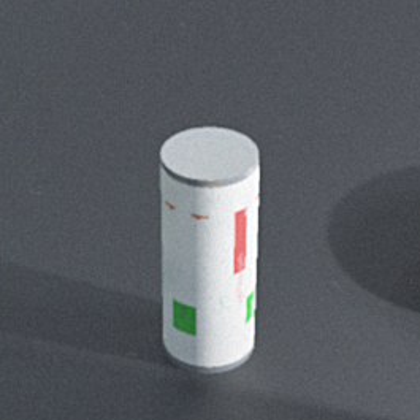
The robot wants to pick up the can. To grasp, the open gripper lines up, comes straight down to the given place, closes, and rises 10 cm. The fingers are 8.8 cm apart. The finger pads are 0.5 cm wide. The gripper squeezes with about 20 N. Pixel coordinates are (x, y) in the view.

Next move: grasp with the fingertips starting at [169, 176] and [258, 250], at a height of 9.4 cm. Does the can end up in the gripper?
Yes
